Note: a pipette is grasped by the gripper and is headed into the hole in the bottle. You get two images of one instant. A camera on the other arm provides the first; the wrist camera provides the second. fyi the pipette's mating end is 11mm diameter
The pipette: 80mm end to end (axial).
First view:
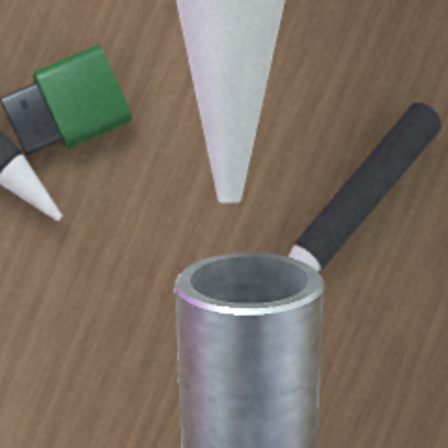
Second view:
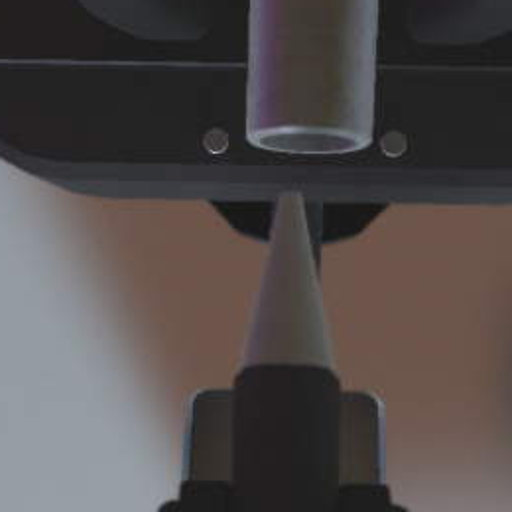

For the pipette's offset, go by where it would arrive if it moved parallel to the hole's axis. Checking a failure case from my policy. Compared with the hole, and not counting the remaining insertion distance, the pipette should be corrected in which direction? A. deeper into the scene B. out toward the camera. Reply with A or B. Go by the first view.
B
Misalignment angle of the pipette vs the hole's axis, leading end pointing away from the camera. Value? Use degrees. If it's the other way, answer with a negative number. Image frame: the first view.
-11
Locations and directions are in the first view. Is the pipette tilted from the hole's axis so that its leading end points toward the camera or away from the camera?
Toward
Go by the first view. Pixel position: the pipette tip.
[229, 201]
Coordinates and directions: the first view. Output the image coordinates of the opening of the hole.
[249, 279]
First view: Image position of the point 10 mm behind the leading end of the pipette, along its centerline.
[230, 89]
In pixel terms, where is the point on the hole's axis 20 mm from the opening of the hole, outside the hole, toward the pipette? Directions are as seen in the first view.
[249, 59]
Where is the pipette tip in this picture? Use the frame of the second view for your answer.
[290, 193]
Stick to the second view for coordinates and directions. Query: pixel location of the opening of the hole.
[308, 142]
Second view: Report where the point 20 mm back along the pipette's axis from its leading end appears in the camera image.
[287, 369]
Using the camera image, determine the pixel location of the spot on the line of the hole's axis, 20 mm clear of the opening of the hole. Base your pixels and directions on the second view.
[302, 318]
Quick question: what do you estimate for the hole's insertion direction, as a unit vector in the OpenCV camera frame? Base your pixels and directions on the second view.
[0.03, -0.99, -0.15]
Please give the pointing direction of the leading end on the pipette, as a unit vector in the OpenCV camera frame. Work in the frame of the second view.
[0.02, -1.00, 0.04]
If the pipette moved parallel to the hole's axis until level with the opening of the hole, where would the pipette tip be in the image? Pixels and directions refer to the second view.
[292, 135]
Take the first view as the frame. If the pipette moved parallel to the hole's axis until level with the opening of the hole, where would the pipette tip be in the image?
[230, 263]
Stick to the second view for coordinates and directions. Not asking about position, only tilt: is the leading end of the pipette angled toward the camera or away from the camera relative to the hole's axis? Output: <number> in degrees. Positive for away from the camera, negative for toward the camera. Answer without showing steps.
11
